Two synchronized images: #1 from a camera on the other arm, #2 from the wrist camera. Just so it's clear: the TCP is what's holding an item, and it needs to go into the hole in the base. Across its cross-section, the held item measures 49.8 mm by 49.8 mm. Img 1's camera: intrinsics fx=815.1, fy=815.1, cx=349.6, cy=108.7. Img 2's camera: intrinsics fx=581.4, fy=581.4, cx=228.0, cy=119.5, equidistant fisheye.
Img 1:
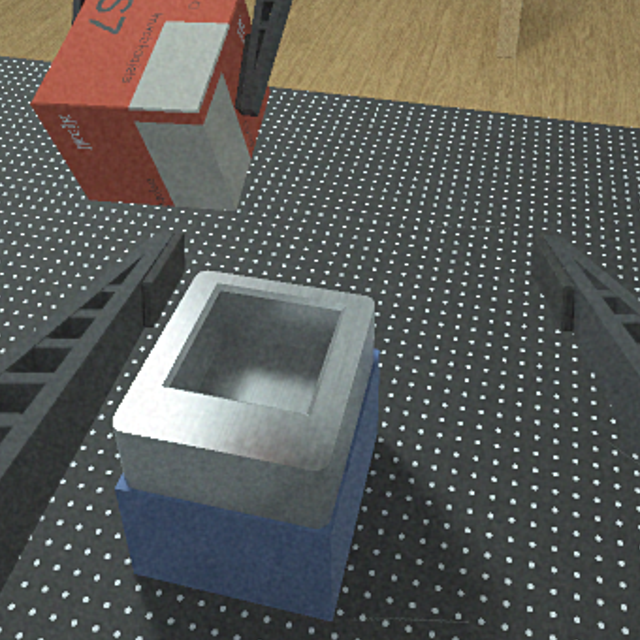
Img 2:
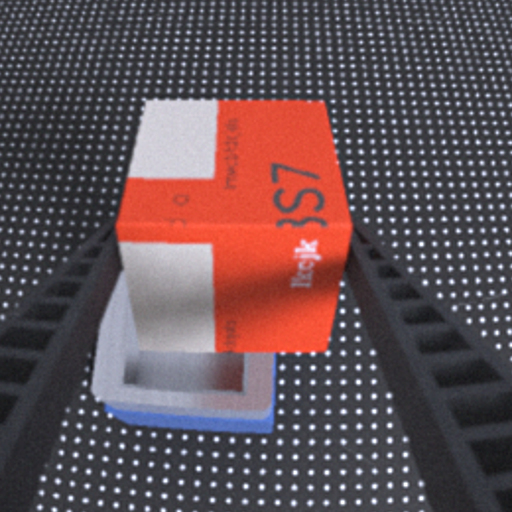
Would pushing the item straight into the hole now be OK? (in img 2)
Not yet. Tilt the item's upper end 8.5° left and 18.2° to the near side, pivoting on its lower end. Turn it 3.1° clockwise, as seen from its upper end. Shift the item 20.6 mm left and 14.9 mm to the far side. Then push it straight in.
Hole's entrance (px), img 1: [259, 343]
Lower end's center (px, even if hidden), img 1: [183, 145]
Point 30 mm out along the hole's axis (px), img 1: [254, 282]
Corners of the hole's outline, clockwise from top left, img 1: [219, 286], [341, 306], [306, 409], [168, 383]
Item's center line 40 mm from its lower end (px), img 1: [149, 63]
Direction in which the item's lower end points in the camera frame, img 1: [0.11, 0.65, 0.75]
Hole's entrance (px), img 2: [186, 330]
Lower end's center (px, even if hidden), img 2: [233, 284]
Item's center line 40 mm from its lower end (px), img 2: [234, 180]
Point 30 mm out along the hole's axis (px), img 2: [176, 309]
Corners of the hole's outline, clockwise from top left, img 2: [135, 273], [248, 278], [242, 390], [121, 382]
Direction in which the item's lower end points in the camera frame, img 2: [0.00, 0.83, 0.56]
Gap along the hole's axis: 80.2 mm
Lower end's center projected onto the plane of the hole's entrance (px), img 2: [242, 348]
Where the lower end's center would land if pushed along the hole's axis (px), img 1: [204, 319]
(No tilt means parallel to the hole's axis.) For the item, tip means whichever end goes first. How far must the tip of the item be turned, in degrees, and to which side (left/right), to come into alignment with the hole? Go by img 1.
9.8 degrees, left
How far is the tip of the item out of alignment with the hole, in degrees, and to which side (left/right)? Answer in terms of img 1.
9.8 degrees, right
